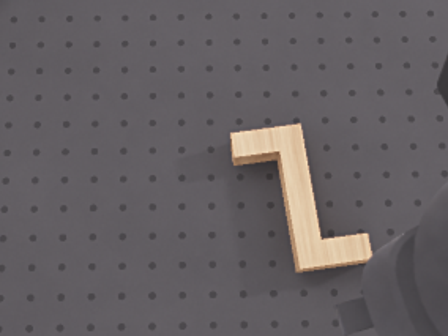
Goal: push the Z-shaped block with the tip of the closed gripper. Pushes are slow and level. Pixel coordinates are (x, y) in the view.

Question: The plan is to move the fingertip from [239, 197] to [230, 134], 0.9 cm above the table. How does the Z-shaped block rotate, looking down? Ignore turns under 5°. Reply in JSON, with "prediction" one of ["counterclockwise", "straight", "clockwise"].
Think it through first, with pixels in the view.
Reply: In the view, it goes mostly up.
The center of mass is at [298, 198].
The push's line passes left of the center of mass.
Pushing up, left of the center of mass, turns it clockwise.
Answer: {"prediction": "clockwise"}
